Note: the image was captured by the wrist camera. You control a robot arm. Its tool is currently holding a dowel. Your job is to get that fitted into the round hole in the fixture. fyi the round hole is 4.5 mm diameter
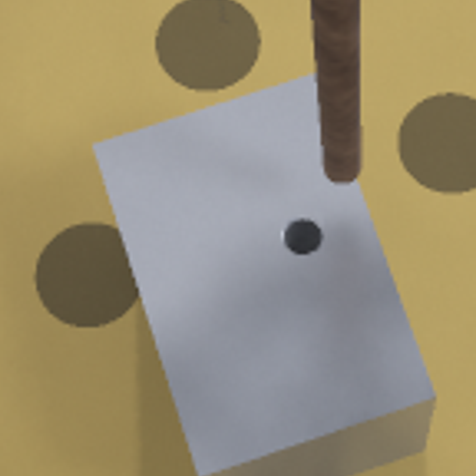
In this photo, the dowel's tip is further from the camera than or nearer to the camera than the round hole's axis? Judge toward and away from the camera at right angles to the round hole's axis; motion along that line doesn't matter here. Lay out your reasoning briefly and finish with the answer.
Tip at (342, 166), round hole at (302, 236)
Gap along the axis ≈ 12.8 mm
Pushed straight in, it lands at (343, 202)
Its miss has a component of 29.7 px further from the camera
Scale that way ≈ 8.0 px/mm
Offset = 29.7 / 8.0 = 3.7 mm
So: Further
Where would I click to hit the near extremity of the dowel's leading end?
(343, 184)
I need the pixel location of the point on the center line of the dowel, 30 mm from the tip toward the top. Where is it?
(337, 56)
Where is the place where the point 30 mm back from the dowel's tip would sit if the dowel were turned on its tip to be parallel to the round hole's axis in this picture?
(337, 56)
